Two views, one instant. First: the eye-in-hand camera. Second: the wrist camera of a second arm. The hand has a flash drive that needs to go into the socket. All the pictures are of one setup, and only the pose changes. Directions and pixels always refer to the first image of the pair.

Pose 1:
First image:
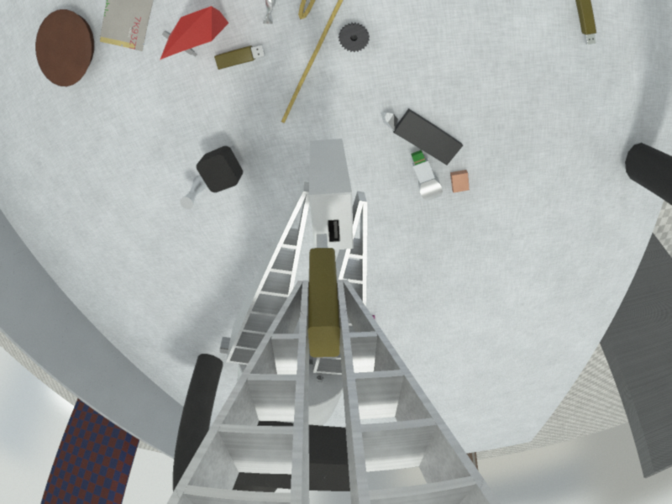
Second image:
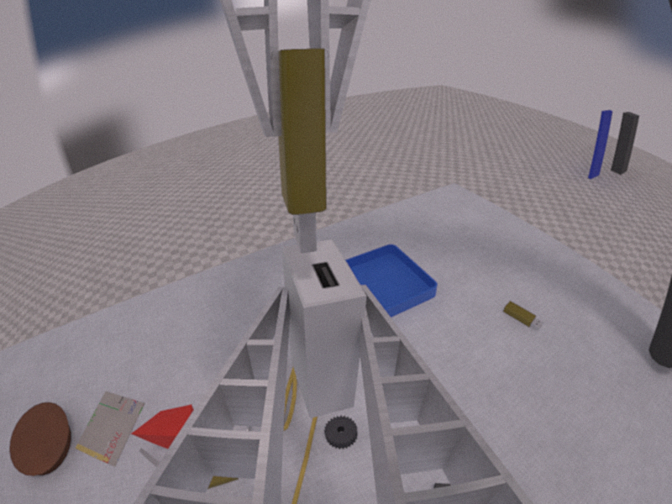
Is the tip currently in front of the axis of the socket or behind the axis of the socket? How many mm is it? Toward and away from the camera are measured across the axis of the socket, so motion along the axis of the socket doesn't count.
in front, 1.5 mm
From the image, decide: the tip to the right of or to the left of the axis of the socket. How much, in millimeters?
left, 5.5 mm
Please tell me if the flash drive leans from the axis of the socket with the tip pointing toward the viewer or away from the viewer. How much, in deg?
away, 3 degrees
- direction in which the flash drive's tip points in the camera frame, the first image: [-0.04, -0.61, 0.79]

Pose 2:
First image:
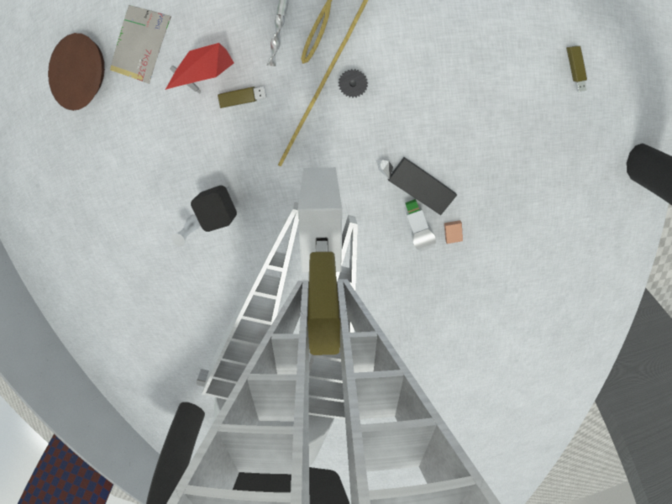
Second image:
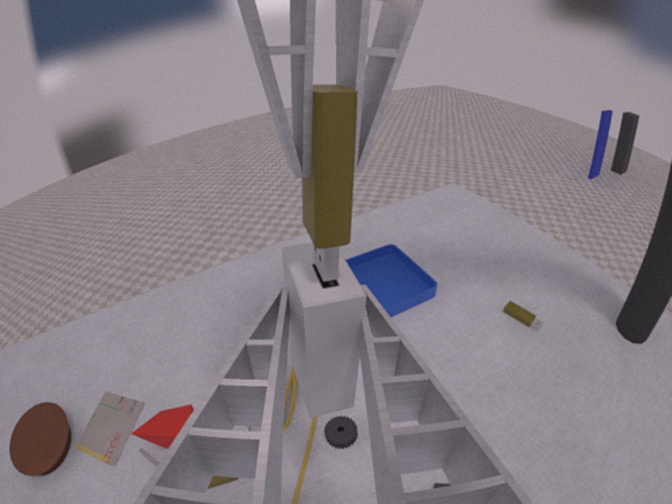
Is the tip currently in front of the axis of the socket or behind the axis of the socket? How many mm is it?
0.0 mm
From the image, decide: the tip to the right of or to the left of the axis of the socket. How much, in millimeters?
0.0 mm
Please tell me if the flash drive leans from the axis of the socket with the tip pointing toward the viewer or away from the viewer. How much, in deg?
0 degrees
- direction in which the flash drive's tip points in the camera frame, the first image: [-0.05, -0.50, 0.86]
